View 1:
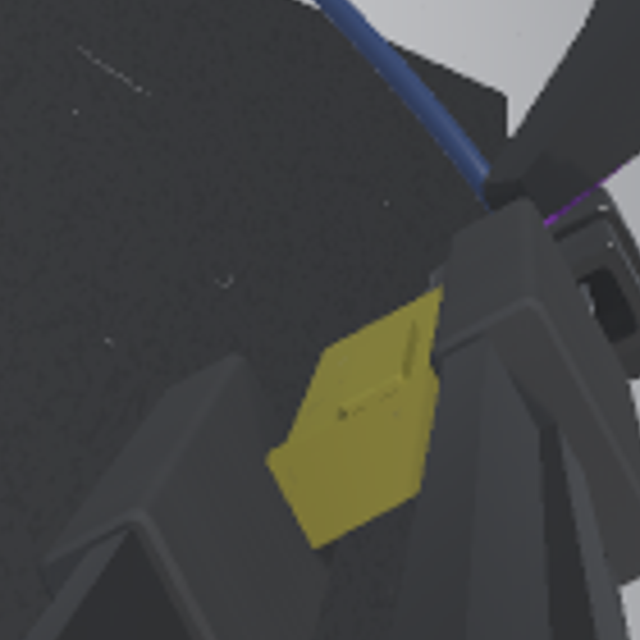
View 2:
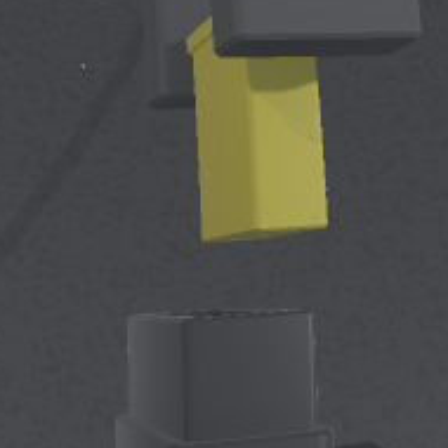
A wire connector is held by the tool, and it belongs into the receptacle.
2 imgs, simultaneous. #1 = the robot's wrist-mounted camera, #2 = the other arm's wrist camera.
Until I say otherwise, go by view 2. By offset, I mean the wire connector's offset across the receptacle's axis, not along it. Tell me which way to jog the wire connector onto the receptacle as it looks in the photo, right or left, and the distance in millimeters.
Left, 5 millimeters

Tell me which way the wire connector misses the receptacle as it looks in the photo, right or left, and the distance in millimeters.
Right, 5 millimeters

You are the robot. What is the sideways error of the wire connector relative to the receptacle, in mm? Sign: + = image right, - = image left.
+5 mm

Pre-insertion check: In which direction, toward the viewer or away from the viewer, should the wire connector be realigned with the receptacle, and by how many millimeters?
Toward the viewer, 14 mm

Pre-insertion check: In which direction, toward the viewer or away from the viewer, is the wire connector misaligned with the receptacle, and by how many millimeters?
Away from the viewer, 14 mm
